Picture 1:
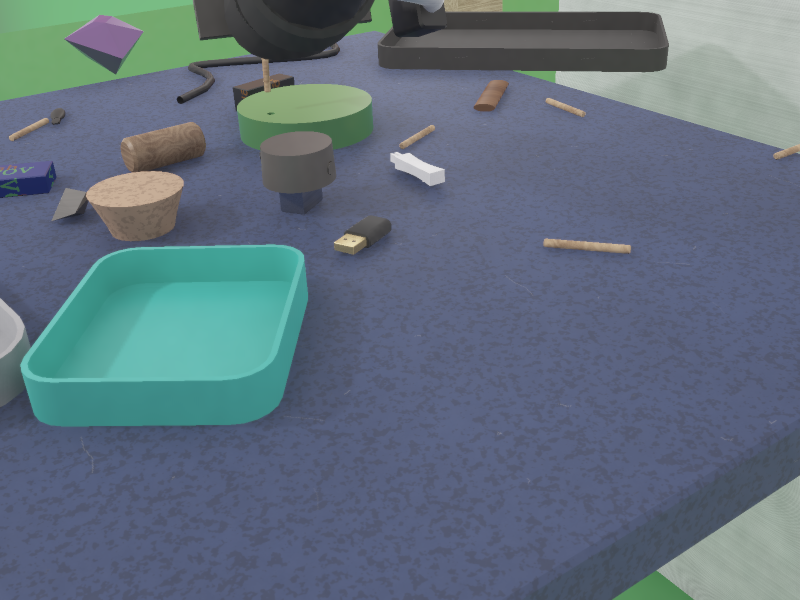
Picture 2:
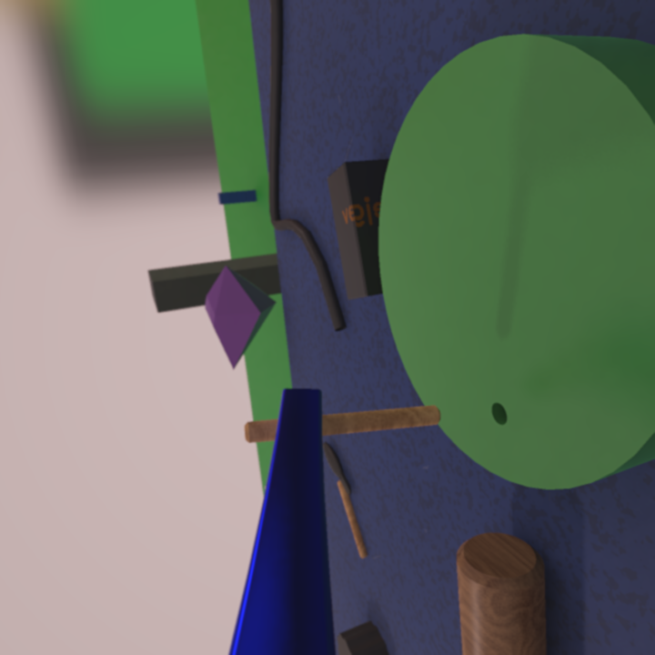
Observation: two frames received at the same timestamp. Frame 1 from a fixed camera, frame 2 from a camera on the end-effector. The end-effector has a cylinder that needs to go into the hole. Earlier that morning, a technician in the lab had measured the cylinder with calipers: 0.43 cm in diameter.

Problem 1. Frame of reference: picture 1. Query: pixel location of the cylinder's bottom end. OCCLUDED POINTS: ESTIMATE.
(267, 92)

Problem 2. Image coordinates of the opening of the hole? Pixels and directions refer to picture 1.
(270, 113)

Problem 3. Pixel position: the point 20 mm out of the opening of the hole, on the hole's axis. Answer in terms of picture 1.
(267, 84)

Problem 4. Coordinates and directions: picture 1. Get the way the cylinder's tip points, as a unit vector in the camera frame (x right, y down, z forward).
[0.04, 0.95, 0.32]

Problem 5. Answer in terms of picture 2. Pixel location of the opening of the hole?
(499, 413)

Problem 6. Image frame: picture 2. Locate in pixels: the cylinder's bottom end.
(437, 414)

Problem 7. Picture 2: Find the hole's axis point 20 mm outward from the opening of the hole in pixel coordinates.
(422, 435)

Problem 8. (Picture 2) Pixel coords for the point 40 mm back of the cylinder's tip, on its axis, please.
(257, 431)

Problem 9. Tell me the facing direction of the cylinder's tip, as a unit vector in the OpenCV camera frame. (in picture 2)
[0.97, -0.05, 0.22]

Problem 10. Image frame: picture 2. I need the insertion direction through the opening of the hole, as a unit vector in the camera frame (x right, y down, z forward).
[0.92, -0.18, 0.34]

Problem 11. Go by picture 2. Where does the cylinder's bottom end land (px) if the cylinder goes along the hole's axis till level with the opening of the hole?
(486, 401)

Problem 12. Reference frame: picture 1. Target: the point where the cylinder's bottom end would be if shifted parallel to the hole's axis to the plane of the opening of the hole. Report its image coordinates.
(270, 111)

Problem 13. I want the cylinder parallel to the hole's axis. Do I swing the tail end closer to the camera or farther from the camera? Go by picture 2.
Closer

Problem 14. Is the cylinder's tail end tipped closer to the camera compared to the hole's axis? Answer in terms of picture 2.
No

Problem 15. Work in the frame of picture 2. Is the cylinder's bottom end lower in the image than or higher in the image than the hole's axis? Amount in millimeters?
Higher, 3.4 mm

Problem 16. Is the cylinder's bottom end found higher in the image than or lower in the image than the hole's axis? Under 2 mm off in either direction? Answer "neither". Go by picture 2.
Higher

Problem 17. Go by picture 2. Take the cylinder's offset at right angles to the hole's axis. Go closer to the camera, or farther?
Closer.

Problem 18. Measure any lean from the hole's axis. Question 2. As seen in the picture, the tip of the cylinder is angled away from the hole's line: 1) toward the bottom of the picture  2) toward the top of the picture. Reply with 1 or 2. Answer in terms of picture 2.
1
